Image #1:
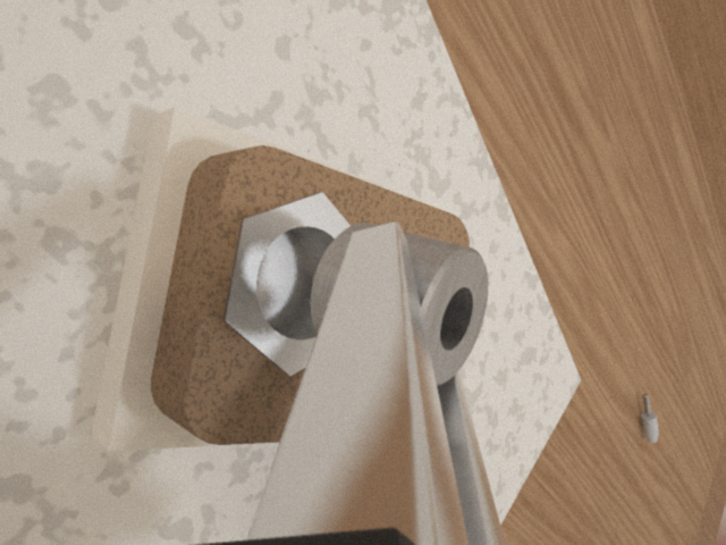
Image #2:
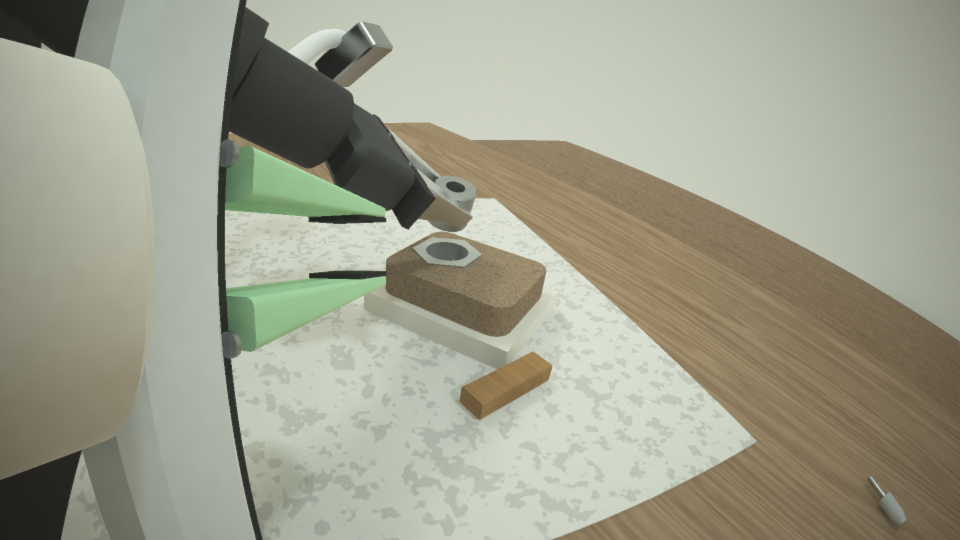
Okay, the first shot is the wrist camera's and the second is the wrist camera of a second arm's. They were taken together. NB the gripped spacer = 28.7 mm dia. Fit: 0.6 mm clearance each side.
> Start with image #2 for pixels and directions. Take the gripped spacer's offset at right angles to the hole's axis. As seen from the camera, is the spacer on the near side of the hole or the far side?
far

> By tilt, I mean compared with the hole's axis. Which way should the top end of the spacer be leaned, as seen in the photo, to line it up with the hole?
Left

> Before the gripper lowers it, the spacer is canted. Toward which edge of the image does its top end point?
Right

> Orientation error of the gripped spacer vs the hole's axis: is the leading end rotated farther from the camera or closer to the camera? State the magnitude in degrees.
Farther, 14.1°
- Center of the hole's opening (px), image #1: [306, 283]
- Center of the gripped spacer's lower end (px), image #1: [354, 285]
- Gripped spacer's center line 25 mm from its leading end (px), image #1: [451, 317]
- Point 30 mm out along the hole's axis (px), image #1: [385, 294]
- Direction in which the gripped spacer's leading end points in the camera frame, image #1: [-0.78, -0.24, 0.57]
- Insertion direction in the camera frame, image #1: [-0.65, -0.07, 0.75]
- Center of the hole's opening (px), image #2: [447, 250]
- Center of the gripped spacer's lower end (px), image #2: [446, 218]
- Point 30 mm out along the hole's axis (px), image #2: [451, 210]
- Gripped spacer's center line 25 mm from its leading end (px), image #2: [455, 188]
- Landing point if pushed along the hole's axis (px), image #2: [443, 249]
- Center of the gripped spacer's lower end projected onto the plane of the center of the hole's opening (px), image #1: [296, 277]
